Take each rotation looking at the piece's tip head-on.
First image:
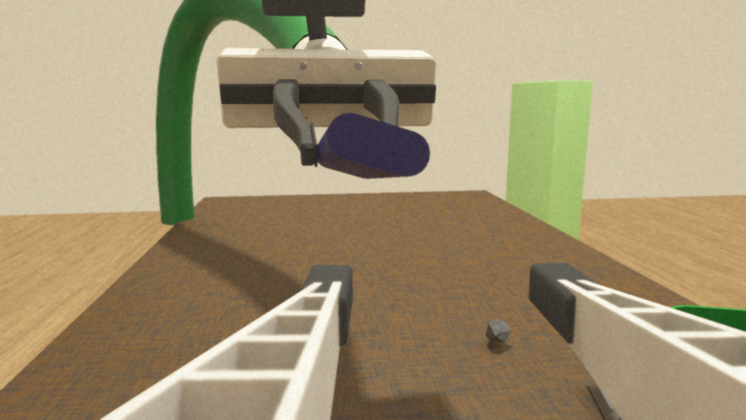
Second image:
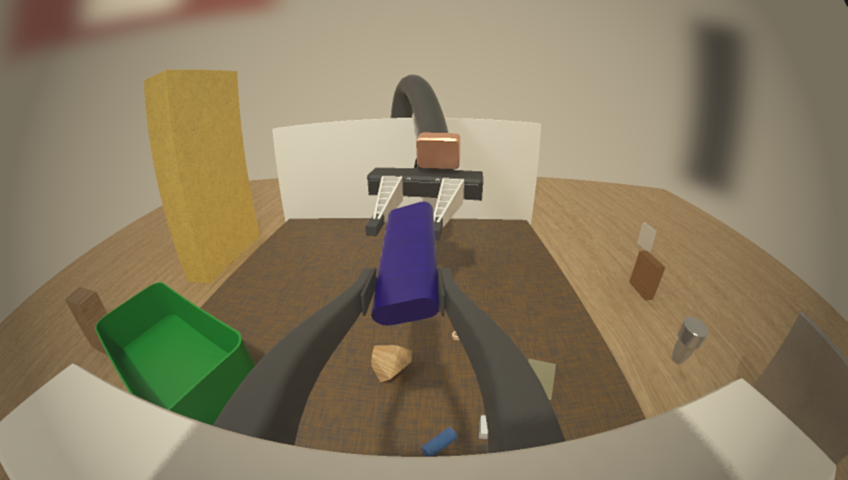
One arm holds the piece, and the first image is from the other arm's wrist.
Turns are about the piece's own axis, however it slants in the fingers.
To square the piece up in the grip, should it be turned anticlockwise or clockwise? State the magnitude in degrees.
17° anticlockwise
